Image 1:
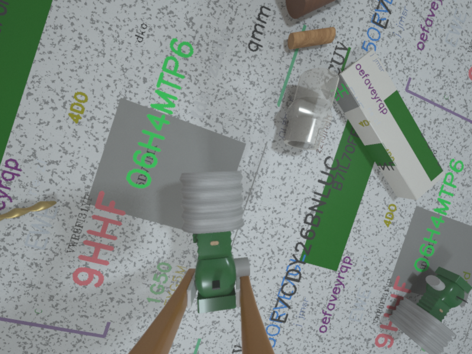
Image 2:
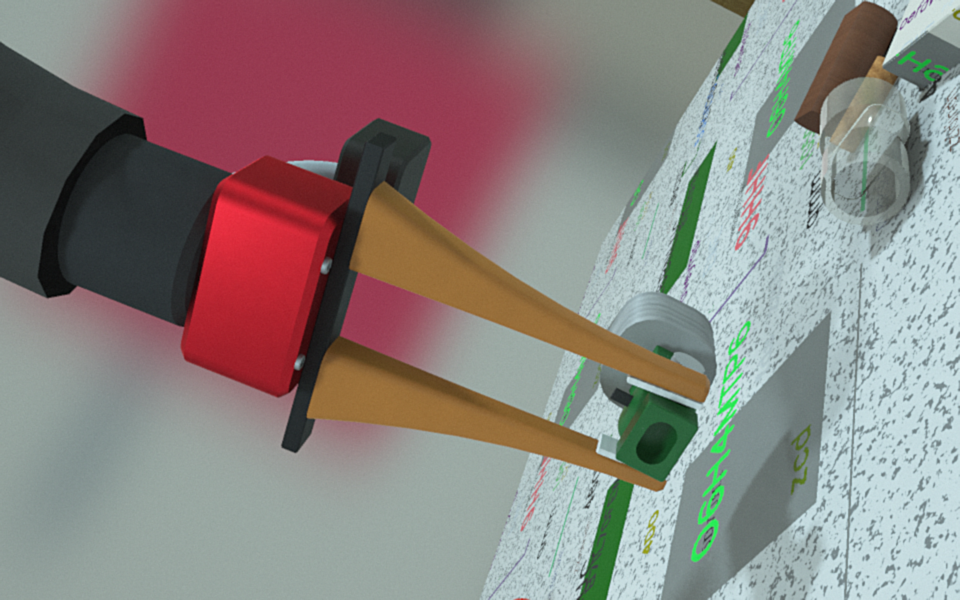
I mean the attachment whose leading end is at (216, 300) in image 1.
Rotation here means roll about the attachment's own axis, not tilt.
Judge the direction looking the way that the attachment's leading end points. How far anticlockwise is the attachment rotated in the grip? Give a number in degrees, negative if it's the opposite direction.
+7.6
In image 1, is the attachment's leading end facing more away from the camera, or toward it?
away
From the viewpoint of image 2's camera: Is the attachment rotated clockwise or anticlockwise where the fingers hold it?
clockwise
